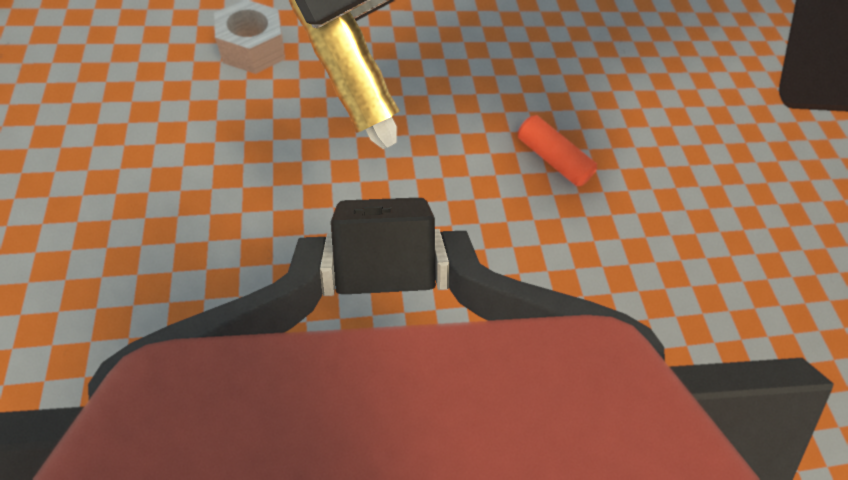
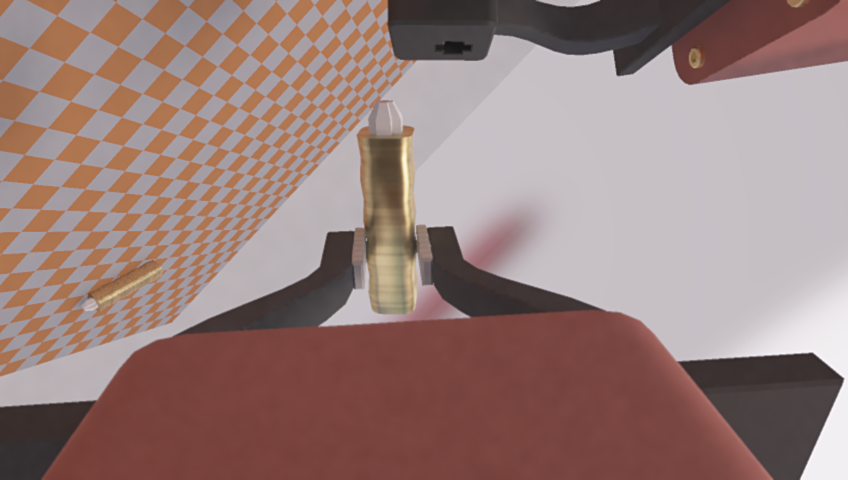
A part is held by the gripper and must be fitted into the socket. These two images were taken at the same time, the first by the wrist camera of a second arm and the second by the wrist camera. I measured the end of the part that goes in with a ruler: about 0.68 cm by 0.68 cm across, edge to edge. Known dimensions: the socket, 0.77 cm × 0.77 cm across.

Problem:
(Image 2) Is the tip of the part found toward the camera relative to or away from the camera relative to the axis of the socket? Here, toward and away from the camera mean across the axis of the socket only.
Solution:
toward
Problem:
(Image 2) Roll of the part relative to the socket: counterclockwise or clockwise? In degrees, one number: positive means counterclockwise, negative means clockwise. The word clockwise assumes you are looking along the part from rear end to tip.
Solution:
3
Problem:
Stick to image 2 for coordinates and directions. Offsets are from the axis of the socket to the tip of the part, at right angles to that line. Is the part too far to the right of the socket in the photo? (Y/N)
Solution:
N
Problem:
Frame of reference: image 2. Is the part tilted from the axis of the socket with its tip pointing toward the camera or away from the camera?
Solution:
toward
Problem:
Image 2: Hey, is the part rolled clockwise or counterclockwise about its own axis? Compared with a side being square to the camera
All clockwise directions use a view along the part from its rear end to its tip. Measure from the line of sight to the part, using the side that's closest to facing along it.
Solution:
counterclockwise
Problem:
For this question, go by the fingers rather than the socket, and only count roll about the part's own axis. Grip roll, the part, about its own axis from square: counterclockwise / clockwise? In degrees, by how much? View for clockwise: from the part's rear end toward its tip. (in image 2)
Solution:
8° counterclockwise
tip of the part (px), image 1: (389, 145)
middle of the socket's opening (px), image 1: (372, 210)
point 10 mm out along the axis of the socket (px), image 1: (370, 164)
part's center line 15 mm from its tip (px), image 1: (360, 86)
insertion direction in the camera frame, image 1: [0.02, 0.96, 0.28]
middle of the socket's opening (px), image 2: (453, 48)
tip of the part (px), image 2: (384, 101)
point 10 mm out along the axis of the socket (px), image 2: (452, 95)
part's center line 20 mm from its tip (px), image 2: (388, 192)
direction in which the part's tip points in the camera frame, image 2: [-0.01, -0.90, -0.44]
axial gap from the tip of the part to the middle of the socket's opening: 12.5 mm
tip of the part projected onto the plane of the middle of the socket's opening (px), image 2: (385, 40)
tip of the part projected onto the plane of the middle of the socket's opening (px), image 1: (391, 197)
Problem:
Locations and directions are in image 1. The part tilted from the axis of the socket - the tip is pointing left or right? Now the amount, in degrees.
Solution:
25° right
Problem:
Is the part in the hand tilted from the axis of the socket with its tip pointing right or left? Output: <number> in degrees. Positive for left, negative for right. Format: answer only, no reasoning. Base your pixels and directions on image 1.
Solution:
-25
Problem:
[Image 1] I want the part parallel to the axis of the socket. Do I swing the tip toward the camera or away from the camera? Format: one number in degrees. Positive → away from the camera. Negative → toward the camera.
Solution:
-1
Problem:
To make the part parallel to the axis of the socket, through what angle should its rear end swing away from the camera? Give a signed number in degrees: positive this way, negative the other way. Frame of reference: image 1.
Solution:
1
